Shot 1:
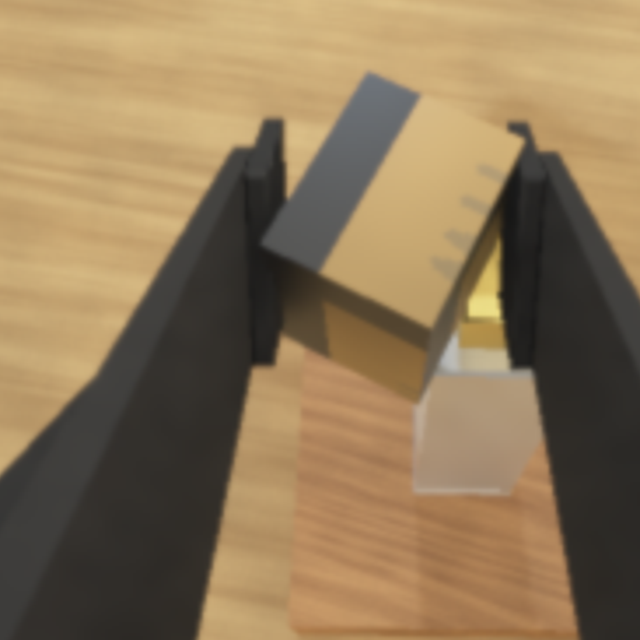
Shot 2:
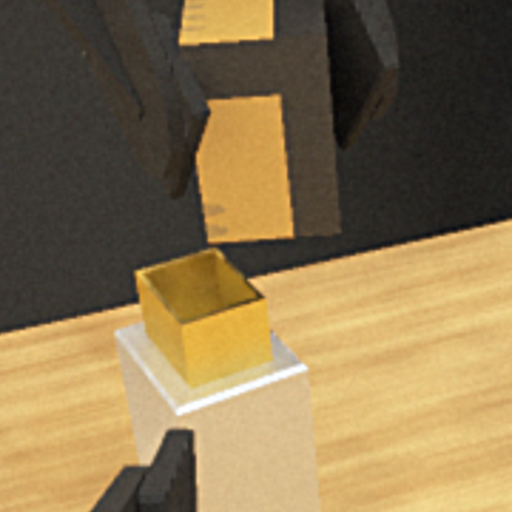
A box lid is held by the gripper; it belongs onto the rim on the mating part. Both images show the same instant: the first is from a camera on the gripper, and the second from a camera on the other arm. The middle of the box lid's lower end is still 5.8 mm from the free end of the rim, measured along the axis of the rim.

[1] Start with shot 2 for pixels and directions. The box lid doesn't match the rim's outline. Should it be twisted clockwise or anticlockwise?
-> anticlockwise
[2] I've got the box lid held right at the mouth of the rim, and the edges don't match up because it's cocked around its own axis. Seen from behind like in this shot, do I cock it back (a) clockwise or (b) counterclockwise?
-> b
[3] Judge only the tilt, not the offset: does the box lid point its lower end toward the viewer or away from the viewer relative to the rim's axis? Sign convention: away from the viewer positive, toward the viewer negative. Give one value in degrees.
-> 0
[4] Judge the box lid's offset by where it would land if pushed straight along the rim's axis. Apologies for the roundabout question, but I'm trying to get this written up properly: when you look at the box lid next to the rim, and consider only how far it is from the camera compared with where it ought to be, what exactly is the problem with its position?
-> It's too far from the camera
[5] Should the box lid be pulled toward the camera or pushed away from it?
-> pulled
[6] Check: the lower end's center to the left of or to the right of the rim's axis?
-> Right
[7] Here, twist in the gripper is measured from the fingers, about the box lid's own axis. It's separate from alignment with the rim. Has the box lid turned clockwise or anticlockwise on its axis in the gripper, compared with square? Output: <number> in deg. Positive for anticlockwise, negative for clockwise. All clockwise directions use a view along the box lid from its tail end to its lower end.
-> -26
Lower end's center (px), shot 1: (392, 291)
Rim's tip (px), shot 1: (508, 263)
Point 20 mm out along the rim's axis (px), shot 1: (526, 197)
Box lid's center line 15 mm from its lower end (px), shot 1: (394, 243)
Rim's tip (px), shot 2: (199, 284)
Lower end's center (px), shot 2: (274, 201)
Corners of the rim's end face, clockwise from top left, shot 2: (134, 271), (215, 247), (266, 298), (181, 326)
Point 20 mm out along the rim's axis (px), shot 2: (180, 154)
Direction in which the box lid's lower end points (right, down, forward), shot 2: [0.04, 0.78, 0.62]
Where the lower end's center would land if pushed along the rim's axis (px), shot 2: (277, 236)
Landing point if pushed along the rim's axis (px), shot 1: (392, 307)
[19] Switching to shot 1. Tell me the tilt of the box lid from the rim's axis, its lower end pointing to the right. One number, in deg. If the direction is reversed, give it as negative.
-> -1
